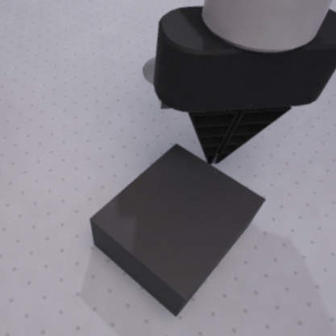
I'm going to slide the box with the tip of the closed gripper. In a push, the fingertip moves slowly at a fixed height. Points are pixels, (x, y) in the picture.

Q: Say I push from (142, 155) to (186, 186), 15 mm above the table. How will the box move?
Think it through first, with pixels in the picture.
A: In the picture, it goes mostly right.
The center of mass is at (176, 222).
The push's line passes above the center of mass.
Pushing right, above the center of mass, turns it clockwise.
Answer: It slides, and turns clockwise by about 25° (seen from above).
